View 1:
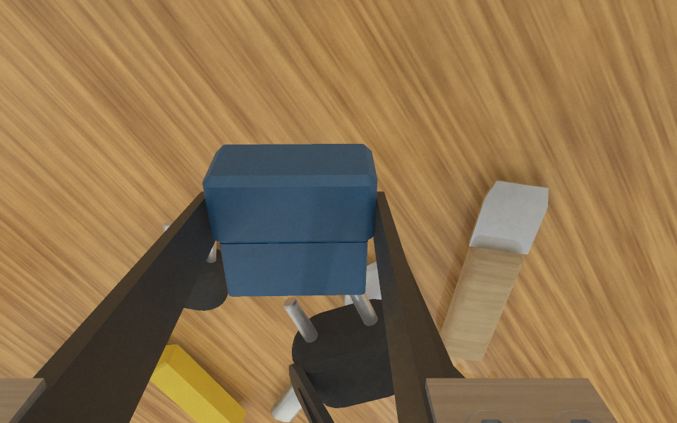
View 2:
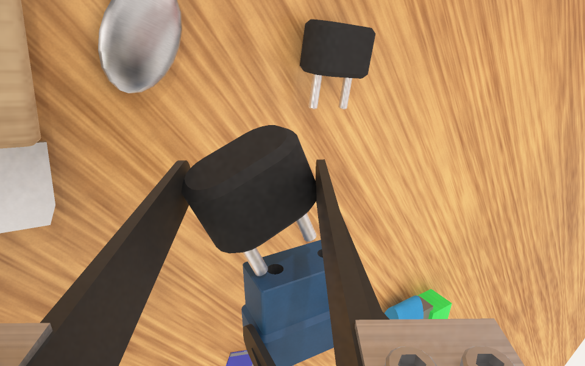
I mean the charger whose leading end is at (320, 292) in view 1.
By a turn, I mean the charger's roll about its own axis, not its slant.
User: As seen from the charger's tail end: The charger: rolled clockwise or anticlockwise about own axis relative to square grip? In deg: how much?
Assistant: 29° anticlockwise

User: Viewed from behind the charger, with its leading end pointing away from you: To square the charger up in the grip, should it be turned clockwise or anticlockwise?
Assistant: Clockwise

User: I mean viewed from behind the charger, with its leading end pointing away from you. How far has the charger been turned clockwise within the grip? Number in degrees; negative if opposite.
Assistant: -29

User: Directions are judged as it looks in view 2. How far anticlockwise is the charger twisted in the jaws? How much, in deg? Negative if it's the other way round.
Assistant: 29
